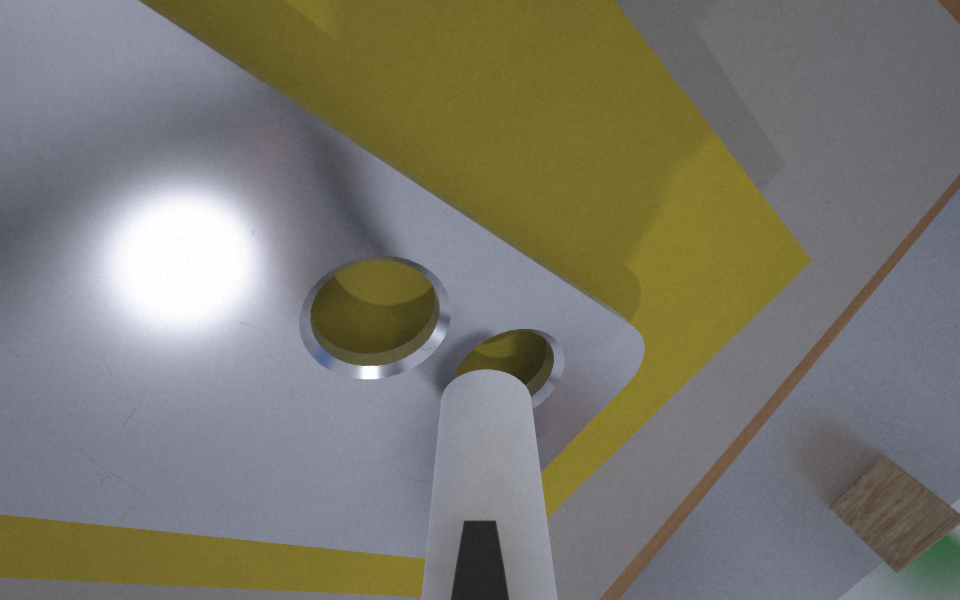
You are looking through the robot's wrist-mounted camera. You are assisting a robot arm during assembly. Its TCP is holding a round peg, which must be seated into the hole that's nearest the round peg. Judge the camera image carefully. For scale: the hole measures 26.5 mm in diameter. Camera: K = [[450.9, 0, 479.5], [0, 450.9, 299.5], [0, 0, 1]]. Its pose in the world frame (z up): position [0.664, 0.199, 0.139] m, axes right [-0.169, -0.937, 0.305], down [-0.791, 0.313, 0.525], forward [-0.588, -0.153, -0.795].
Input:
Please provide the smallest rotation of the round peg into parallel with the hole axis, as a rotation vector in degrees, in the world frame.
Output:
[17, -4, 0]

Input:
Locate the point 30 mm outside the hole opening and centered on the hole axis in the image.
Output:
(563, 478)

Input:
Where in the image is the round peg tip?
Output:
(486, 403)

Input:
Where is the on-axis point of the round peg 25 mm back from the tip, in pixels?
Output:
(487, 501)

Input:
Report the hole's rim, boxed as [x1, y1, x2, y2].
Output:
[458, 335, 556, 416]

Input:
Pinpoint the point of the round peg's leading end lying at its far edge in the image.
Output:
(499, 432)

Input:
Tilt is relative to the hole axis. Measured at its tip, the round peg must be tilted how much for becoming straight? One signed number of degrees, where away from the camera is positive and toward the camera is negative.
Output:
-7°

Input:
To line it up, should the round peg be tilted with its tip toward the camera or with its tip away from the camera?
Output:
Tilt it 7° with its tip toward the camera.

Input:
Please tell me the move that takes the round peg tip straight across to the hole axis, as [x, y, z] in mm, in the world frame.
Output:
[-1.9, -8.2, 0.0]

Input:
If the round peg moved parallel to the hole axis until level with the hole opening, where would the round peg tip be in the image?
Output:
(477, 384)

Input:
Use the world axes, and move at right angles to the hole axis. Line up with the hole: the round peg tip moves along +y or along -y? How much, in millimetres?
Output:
-y, 8 mm

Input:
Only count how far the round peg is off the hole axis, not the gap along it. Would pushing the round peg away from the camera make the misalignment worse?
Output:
No

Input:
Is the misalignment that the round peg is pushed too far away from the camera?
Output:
No

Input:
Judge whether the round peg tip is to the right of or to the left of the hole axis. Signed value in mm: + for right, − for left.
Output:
-8

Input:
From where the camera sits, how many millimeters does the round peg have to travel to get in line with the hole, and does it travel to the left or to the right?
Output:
8 mm, to the right

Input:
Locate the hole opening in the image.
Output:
(509, 378)

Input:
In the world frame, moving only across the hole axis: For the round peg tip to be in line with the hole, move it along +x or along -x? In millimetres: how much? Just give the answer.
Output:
-x, 2 mm

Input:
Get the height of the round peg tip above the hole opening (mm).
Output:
7 mm

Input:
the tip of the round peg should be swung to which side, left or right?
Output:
left

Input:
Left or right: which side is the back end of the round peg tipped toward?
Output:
Left

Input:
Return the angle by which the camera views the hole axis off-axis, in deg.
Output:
48 degrees

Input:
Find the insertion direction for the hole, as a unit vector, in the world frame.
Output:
[0.00, 0.00, -1.00]

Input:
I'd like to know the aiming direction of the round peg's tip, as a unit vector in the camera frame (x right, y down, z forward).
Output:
[0.00, -0.54, 0.84]
